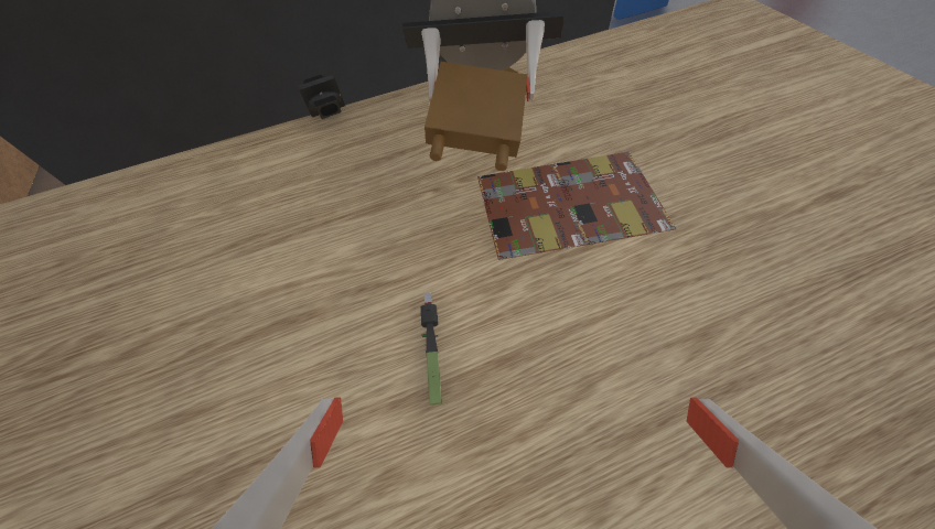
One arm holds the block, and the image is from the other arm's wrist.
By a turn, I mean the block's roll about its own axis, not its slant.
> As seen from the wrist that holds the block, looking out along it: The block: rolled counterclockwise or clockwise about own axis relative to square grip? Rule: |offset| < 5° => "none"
Counterclockwise
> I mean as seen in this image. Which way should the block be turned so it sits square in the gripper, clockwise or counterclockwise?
Counterclockwise
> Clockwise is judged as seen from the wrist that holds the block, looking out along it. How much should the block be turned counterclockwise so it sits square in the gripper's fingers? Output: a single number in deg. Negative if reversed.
-8.6
